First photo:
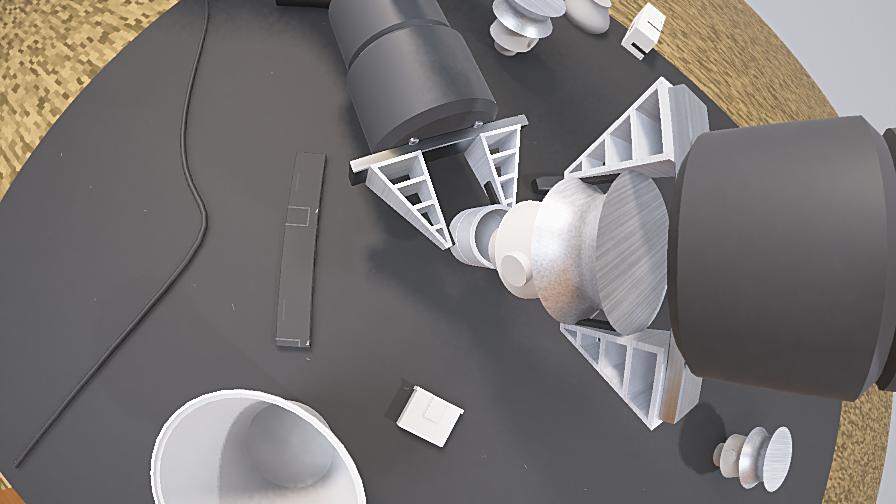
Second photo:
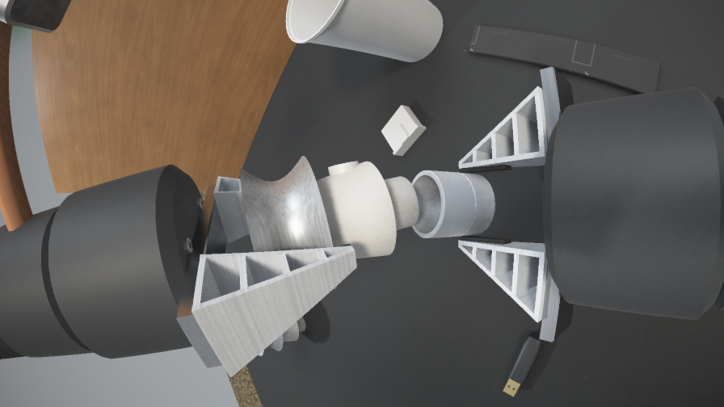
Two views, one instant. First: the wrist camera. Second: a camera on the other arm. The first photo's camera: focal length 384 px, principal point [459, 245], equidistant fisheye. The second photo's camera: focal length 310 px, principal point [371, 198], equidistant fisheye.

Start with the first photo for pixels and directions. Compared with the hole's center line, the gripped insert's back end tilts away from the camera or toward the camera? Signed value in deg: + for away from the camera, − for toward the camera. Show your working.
If it were straight, the gripped insert would be seen about 29° from end-on
It's seen about 43° from end-on
Its back end leans 43 - 29 = 14° away from the camera, so its tip points toward the camera
Answer: 14
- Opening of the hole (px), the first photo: [500, 236]
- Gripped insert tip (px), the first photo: [506, 249]
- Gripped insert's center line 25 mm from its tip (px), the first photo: [552, 250]
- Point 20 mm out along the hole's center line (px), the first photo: [524, 236]
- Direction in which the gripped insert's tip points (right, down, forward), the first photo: [-0.58, -0.01, 0.81]
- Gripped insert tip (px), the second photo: [406, 200]
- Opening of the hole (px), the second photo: [424, 204]
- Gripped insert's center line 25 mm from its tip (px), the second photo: [349, 214]
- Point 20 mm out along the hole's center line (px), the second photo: [379, 204]
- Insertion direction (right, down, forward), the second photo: [0.92, 0.01, 0.39]
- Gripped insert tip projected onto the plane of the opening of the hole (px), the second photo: [417, 201]
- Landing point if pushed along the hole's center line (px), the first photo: [500, 248]
